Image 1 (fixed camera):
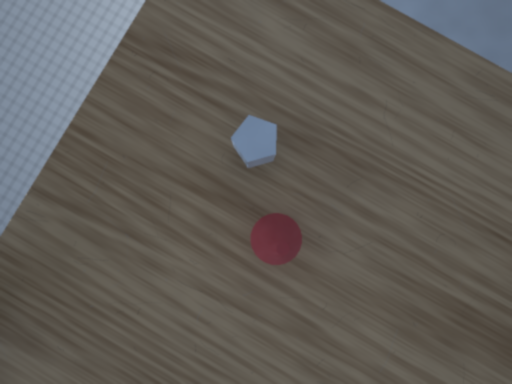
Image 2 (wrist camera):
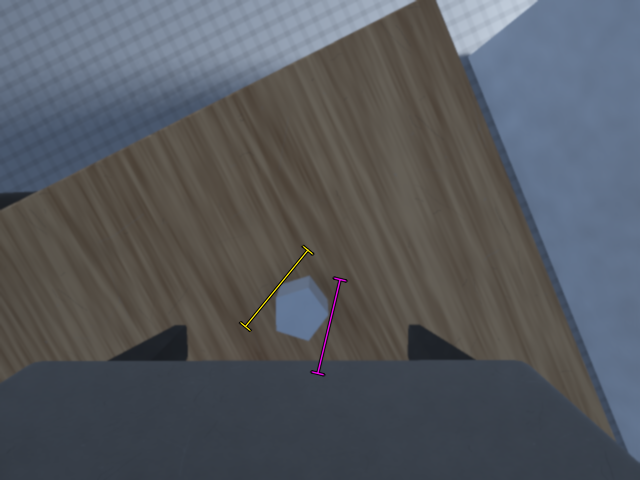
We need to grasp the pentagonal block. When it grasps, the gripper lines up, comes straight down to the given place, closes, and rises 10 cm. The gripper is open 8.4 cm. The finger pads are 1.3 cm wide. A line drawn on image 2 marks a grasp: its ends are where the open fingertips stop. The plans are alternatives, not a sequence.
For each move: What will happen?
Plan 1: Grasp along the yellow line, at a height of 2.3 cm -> It slips out as the fingers close.
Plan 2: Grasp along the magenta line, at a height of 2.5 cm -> It slips out as the fingers close.
